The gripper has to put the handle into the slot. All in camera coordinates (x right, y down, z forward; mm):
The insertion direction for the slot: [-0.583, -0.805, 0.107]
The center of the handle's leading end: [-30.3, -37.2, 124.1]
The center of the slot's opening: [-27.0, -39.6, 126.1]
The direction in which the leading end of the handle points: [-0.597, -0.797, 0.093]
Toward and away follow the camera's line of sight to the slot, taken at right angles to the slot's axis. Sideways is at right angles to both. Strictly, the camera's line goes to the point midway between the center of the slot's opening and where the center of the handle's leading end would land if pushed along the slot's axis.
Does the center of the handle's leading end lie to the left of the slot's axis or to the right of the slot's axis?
Left
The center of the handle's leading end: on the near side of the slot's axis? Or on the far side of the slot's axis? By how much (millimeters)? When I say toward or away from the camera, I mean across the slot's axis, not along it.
Near side, 2 mm
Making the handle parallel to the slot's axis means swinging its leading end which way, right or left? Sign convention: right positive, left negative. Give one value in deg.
1
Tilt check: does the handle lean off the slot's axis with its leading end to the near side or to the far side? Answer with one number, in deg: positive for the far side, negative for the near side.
-1
